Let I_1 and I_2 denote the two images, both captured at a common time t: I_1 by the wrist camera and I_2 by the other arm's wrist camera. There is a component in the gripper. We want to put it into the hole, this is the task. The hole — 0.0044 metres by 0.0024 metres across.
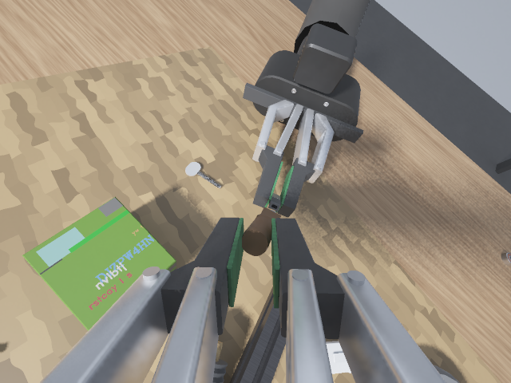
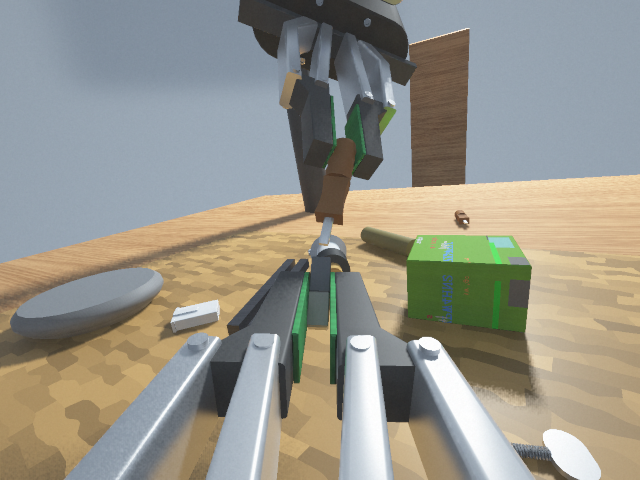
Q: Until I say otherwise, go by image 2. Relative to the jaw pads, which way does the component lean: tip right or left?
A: left
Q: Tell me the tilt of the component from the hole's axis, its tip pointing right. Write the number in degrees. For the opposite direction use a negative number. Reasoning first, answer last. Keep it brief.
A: Tip at (323, 244)
50 mm back along its center line: (342, 156)
If it were straight, that would be at (328, 157)
The difference has a component of 13.6 px right
At about 2.0 px/mm, that's 13.6 / 2.0 = 6.8 mm
Its back end leans asin(6.8 / 50) = 8° that way, so its tip points left
So: -8
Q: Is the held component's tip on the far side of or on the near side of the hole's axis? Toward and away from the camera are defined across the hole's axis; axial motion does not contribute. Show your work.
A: Image 2: tip at (323, 244), hole at (321, 259)
Image 1: tip at (272, 211), hole at (274, 206)
Let g be the gap along the axis, d the offset away from image 2's camera, and s the offset to the right in image 2
s ≈ 0.3 mm
In image 2 it looks 6.2 mm out along the axis: 0.9 g - 0.43 d = 6.2
In image 1 it looks 3.7 mm out along the axis: 0.3 g + 0.92 d - 0.26 s = 3.7
Solving: g = 7.7 mm, d = 1.6 mm
So: far side
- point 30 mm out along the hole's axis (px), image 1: (273, 221)
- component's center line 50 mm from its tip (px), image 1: (257, 237)
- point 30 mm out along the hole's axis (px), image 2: (325, 198)
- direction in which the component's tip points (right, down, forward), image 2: [-0.19, 0.87, -0.46]
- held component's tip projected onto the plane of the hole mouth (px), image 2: (322, 261)
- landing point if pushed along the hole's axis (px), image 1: (273, 208)
